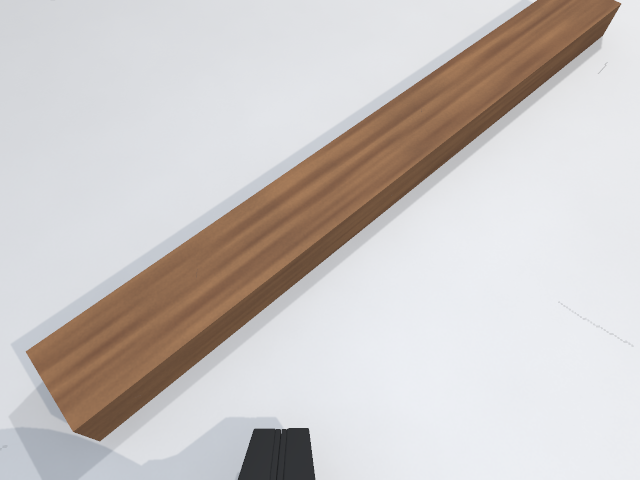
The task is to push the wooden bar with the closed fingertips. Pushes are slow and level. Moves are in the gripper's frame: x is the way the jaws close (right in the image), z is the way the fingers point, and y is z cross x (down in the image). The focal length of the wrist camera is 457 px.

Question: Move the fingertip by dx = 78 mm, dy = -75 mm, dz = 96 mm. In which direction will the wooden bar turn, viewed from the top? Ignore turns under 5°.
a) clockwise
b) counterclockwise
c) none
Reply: c

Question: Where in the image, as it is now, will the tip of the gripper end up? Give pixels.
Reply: [483, 118]
